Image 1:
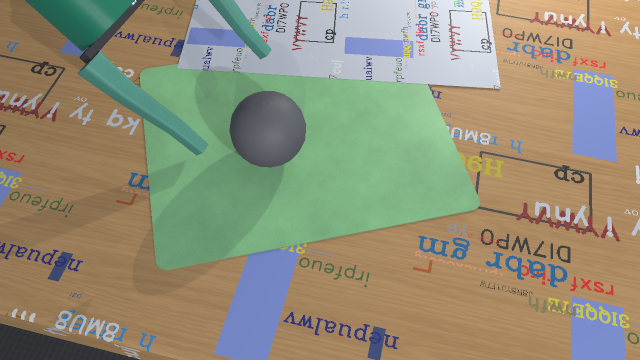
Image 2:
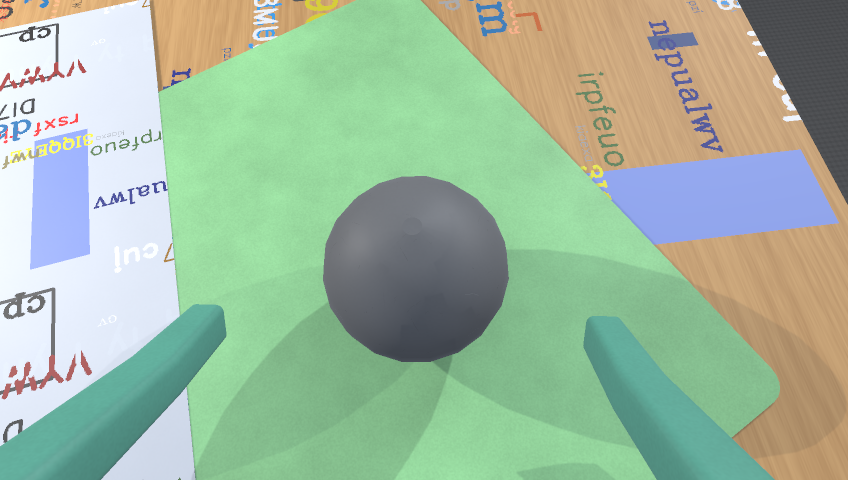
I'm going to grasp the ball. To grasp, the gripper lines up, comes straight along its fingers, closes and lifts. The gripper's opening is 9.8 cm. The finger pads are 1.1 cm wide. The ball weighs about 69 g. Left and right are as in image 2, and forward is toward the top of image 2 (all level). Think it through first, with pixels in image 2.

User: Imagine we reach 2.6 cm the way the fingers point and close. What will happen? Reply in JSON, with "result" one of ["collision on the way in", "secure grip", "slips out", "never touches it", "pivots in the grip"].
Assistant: Open fingertips: (257, 284) and (564, 292)
Their height above the table: 3.3 cm
Way in: clear.
The fingers overlap it by 2.2 cm from their tips.
Width at the pads: 5.6 cm
Once gripped, the pads press on it about 20° from head-on.
Weight: about 69 g
Center of mass: (415, 268)
The pads can hold that.
Answer: {"result": "secure grip"}
